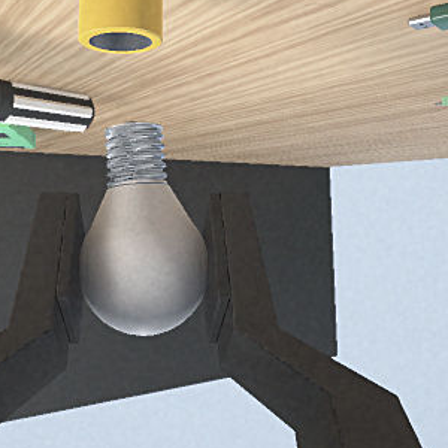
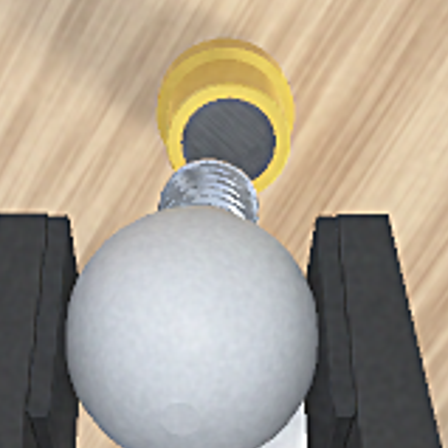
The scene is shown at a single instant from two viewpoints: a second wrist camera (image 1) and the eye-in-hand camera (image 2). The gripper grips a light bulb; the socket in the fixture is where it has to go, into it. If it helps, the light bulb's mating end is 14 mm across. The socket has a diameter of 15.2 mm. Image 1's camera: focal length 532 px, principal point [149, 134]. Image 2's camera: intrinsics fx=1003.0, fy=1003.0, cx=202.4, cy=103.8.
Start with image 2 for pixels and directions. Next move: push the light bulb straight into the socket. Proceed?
No. Swing the light bulb's rear end 5° to the right and 6° toward the viewer, pivoting on its leading end. Move the light bulb 3.4 mm to the right and 1.1 mm toward the viewer. Then guide it straight in.
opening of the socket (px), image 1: [120, 42]
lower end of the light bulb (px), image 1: [133, 128]
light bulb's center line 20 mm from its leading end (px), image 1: [140, 215]
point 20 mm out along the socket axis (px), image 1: [119, 125]
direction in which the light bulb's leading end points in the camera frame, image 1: [-0.08, -0.97, 0.23]
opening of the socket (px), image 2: [228, 143]
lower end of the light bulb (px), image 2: [209, 201]
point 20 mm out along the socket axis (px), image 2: [233, 190]
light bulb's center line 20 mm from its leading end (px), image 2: [199, 279]
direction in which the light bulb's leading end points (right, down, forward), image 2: [0.07, -0.39, 0.92]
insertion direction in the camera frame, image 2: [-0.01, -0.29, 0.96]
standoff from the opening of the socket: 20.8 mm
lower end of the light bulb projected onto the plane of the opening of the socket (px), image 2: [207, 151]
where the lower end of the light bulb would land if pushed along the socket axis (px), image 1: [134, 40]
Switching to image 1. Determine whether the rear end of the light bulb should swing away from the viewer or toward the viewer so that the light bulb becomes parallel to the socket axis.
away
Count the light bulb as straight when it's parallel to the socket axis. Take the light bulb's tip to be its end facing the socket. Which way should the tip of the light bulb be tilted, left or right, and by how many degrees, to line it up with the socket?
Right, 4 degrees
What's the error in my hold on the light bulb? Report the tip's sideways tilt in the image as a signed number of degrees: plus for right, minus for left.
-4°
